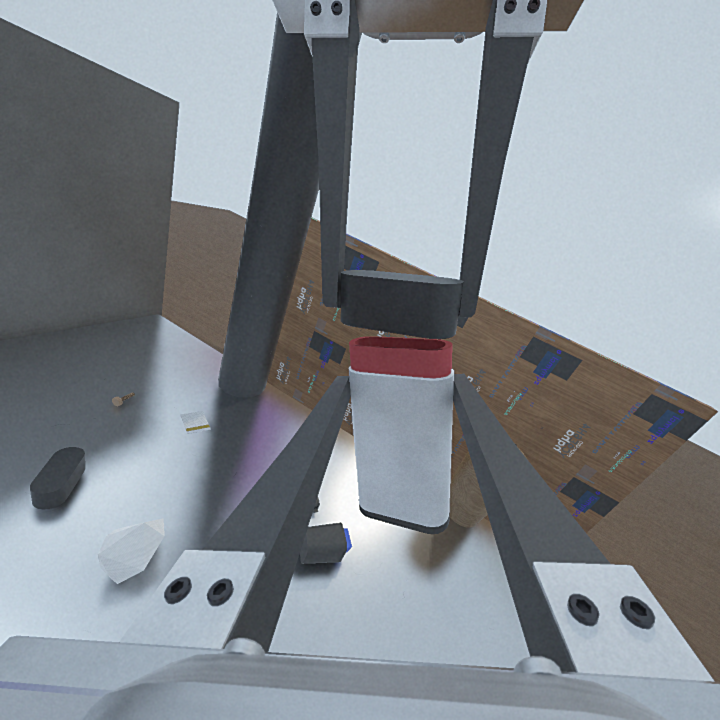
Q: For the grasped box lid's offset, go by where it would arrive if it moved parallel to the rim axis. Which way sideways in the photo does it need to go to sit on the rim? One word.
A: right
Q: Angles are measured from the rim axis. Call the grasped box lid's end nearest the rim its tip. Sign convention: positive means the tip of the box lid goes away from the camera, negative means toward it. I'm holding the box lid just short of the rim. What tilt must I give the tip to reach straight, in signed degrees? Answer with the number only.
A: -4
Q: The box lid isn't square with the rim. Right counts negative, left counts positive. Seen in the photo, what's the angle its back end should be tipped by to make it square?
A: 5°
